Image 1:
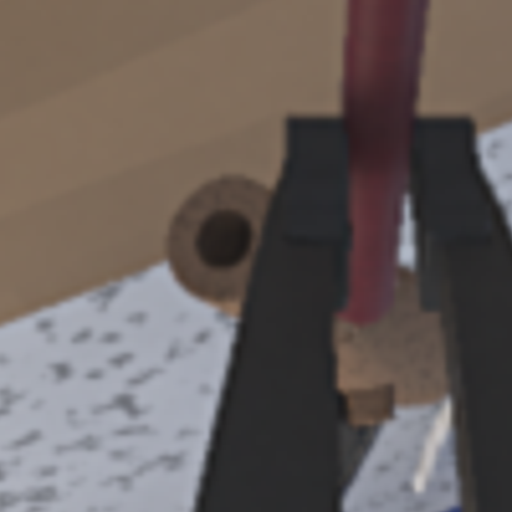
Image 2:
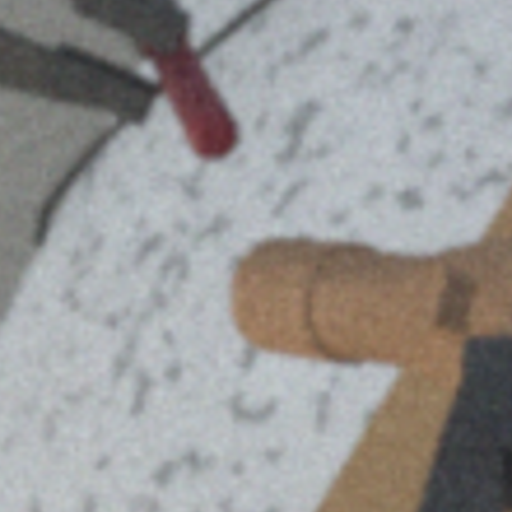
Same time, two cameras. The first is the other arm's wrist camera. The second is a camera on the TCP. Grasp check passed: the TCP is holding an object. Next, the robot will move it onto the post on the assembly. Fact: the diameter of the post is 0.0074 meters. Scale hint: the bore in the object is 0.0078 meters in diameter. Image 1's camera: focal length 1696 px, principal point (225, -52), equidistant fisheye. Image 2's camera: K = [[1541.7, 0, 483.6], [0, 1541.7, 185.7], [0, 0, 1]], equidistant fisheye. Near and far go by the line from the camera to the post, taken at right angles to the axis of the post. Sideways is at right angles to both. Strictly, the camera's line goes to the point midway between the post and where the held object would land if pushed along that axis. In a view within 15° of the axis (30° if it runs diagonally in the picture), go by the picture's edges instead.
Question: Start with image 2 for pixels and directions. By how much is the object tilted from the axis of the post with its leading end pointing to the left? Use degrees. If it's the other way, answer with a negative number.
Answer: 30

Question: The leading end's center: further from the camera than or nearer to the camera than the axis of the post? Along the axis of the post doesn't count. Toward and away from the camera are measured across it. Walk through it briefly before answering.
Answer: Image 2: leading end at (276, 294), post at (216, 139)
Image 1: leading end at (224, 239), post at (360, 303)
Let g be the gap along the axis, d the offset away from image 2's camera, and s the offset to the right in image 2
s ≈ -2.6 mm
In image 2 it looks 22.7 mm out along the axis: 0.35 g + 0.94 d + 0.02 s = 22.7
In image 1 it looks -6.2 mm out along the axis: 0.53 g - 0.58 d - 0.62 s = -6.2
Solving: g = 8.3 mm, d = 21.1 mm
Final answer: Further

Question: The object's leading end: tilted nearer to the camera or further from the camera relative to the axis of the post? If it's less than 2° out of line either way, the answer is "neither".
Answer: Further

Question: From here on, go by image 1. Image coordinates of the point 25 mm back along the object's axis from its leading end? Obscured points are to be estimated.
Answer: (304, 286)

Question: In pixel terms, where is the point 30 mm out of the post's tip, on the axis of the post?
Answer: (347, 426)

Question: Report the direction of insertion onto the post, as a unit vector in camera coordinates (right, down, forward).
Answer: [-0.01, -0.69, -0.72]

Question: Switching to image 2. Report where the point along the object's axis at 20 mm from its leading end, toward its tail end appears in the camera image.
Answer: (368, 305)

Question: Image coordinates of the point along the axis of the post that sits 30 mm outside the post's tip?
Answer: (258, 217)

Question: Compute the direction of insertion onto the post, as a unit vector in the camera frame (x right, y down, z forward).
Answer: [-0.32, -0.34, 0.88]

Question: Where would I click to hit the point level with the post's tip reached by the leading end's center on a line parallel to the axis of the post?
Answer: (263, 270)

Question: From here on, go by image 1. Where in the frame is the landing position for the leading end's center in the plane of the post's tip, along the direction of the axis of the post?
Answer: (223, 198)

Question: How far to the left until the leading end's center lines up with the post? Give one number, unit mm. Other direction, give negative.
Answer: -16.1

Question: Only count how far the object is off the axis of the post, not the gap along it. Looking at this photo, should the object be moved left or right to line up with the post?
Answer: It should be moved right.
